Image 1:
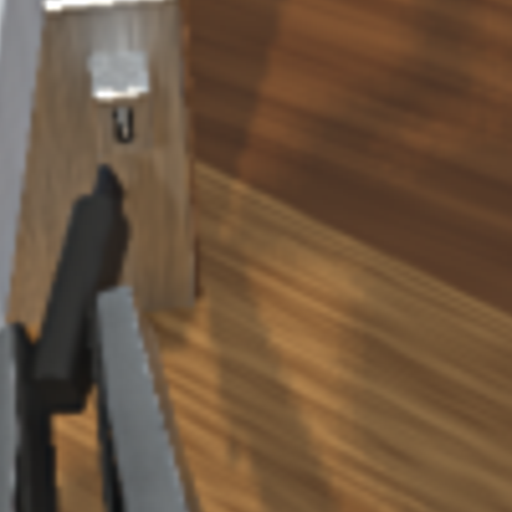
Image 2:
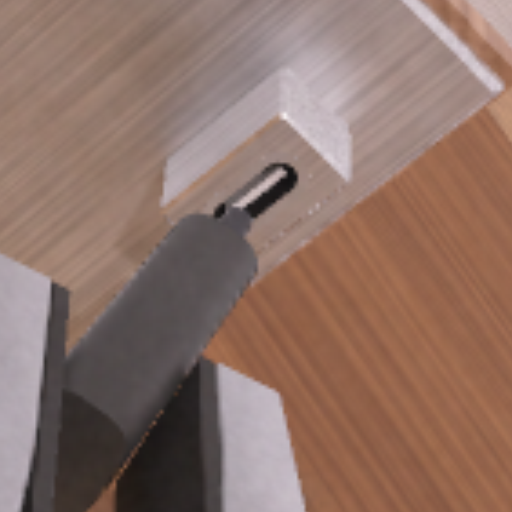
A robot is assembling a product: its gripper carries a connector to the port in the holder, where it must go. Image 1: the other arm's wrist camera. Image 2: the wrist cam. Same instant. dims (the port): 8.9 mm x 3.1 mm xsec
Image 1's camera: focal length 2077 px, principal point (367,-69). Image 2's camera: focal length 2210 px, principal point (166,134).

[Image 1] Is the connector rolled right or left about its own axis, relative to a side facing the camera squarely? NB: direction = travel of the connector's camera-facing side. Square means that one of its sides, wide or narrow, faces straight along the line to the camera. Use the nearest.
left
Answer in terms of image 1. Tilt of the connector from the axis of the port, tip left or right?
right
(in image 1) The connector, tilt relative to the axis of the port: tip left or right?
right
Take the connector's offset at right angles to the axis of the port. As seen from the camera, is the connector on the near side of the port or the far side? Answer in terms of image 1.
far
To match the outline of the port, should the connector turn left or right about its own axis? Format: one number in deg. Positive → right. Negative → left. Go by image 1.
16.2
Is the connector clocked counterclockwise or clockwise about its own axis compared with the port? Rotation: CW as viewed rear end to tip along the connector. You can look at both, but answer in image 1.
counterclockwise
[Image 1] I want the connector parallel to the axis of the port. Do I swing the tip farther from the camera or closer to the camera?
farther
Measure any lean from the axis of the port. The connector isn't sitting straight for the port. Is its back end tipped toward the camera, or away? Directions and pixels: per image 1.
Away
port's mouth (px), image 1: (124,124)
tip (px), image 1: (112,179)
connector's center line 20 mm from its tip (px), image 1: (86,281)
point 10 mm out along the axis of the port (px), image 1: (129,170)
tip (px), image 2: (220,246)
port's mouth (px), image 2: (255,197)
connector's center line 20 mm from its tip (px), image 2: (149,340)
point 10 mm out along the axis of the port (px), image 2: (252,256)
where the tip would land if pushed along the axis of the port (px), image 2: (224,183)
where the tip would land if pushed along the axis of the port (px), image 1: (107,130)
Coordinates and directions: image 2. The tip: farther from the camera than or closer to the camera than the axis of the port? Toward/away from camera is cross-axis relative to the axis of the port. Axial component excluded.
closer
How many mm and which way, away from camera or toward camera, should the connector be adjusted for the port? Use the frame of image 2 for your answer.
1 mm away from the camera.
